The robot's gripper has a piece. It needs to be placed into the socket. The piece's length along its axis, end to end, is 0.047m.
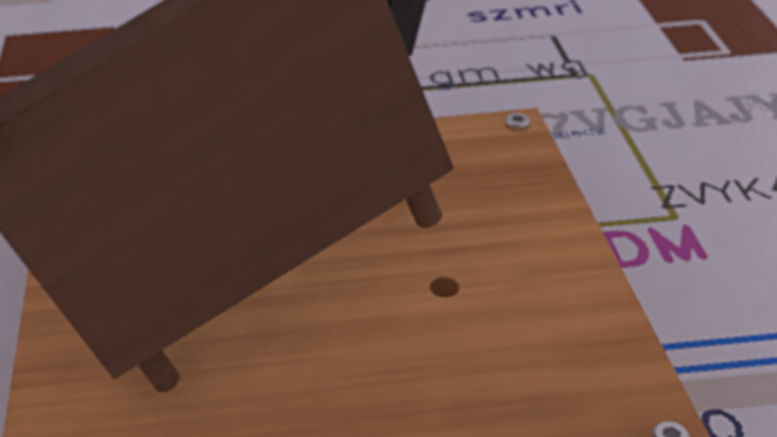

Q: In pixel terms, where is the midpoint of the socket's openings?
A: (303, 301)
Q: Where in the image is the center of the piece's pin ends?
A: (301, 301)
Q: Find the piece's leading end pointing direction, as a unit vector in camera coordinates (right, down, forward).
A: [0.39, 0.71, 0.59]
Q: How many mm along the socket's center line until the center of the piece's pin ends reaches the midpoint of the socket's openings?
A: 8 mm
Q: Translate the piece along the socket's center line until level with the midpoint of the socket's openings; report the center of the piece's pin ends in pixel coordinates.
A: (303, 339)
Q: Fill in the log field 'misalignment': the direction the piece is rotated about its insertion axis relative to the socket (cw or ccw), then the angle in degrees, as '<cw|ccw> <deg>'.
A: ccw 17
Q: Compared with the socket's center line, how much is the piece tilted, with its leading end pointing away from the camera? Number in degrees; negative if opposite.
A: -2
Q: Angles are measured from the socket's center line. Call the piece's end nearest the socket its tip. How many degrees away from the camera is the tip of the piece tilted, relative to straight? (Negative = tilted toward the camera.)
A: -2°
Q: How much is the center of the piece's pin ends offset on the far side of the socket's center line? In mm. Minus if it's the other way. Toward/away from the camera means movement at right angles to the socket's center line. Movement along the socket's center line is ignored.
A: -9
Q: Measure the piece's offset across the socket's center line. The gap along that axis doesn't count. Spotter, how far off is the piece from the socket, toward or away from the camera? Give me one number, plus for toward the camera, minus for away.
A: +9 mm
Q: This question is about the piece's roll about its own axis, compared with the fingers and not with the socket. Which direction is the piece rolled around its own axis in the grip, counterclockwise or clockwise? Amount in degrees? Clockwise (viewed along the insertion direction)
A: Clockwise, 11°
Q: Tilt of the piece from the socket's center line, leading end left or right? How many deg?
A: Right, 21°
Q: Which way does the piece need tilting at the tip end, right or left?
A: Left
